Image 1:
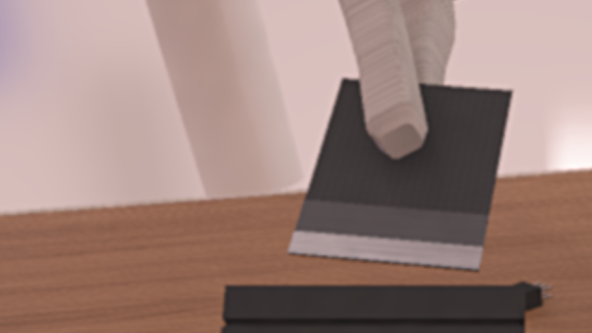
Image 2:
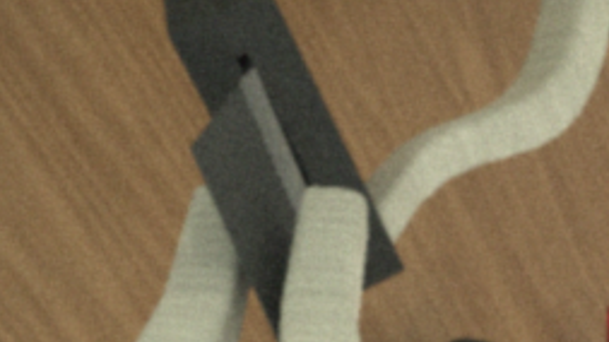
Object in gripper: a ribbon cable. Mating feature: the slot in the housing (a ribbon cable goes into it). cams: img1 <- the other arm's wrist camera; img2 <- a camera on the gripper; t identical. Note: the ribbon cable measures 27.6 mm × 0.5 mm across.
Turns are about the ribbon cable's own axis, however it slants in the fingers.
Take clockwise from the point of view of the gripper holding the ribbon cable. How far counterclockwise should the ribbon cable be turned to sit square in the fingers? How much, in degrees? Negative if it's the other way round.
-23
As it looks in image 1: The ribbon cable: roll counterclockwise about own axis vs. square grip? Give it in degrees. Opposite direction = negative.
-23
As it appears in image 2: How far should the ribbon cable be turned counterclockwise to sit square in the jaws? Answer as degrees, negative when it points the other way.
-23
